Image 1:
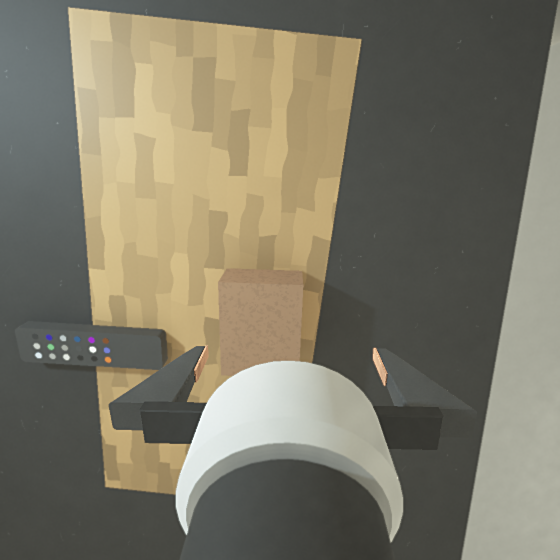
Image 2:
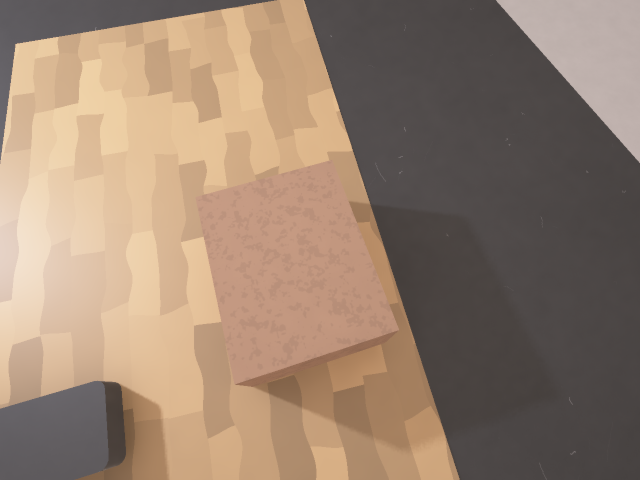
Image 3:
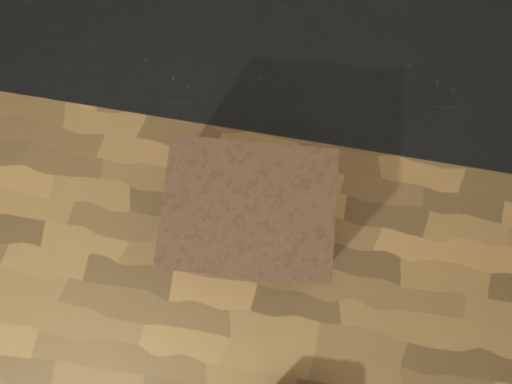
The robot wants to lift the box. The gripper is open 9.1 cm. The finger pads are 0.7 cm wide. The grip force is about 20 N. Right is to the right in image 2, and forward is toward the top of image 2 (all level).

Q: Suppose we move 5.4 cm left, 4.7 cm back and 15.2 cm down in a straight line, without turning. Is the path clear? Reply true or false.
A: false
